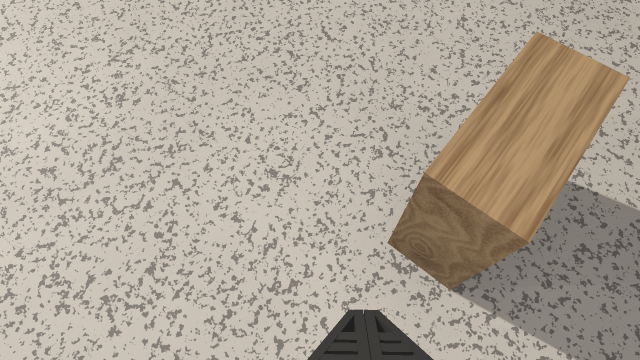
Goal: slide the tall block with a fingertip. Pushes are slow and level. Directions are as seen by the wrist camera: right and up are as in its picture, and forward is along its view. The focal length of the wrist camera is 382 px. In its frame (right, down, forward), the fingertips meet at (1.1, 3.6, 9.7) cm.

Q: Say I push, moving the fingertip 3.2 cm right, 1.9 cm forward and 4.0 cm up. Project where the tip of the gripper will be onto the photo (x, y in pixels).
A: (461, 165)

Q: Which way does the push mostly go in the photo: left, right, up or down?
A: up

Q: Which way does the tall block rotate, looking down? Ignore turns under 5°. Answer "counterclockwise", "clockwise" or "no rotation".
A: clockwise
